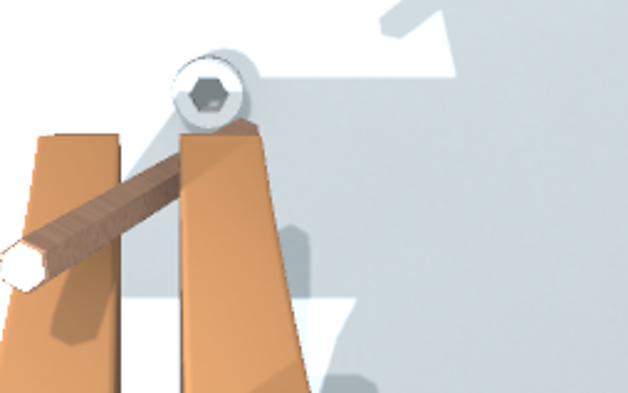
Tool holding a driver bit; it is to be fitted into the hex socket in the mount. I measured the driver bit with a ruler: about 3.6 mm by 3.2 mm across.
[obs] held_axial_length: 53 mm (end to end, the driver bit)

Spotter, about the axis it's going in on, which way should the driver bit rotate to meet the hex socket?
Counterclockwise

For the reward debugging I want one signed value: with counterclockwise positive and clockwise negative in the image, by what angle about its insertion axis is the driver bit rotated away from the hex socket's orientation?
-23.2°

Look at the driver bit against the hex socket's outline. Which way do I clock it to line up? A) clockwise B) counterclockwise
B

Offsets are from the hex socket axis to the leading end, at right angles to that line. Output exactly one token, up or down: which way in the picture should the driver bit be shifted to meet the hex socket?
up

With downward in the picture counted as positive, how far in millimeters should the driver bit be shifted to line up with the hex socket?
-1.4 mm

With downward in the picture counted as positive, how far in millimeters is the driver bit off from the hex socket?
+1.4 mm

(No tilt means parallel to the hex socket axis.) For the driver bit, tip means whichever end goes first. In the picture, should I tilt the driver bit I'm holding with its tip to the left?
Yes

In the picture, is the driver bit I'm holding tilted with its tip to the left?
No

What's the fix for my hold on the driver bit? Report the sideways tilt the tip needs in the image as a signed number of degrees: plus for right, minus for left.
-18.5°

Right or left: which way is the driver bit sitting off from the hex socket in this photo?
right

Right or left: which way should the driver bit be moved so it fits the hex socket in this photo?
left
